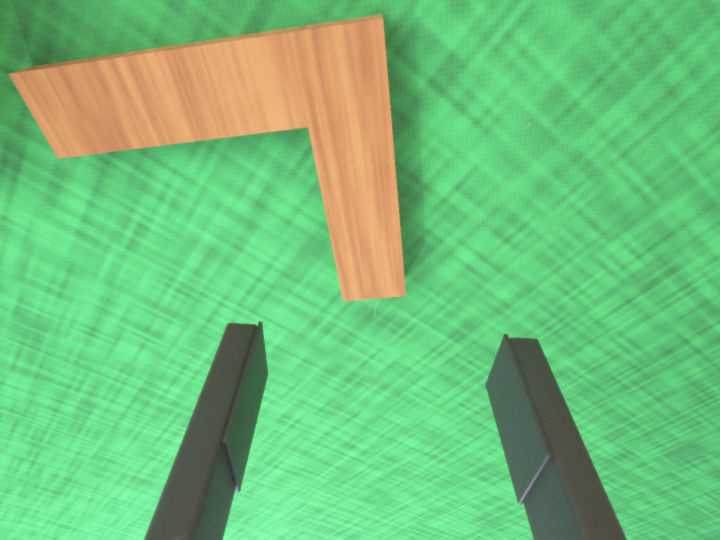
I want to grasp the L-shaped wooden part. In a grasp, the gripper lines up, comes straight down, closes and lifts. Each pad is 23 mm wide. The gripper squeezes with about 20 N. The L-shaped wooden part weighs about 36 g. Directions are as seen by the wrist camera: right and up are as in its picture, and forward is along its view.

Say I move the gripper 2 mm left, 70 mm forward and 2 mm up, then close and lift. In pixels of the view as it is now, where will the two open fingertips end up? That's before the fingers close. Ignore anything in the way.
(296, 315) and (442, 322)

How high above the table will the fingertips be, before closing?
6 mm

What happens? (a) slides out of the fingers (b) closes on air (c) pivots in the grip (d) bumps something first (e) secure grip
b

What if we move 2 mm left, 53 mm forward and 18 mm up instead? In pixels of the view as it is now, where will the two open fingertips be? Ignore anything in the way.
(288, 281) and (448, 290)

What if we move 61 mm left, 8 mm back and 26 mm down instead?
(36, 447) and (283, 458)

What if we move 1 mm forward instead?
(266, 347) and (492, 359)

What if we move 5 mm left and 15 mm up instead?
(248, 299) and (477, 311)

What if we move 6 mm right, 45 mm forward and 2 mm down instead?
(305, 332) and (472, 341)

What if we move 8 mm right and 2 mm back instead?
(290, 350) and (522, 361)
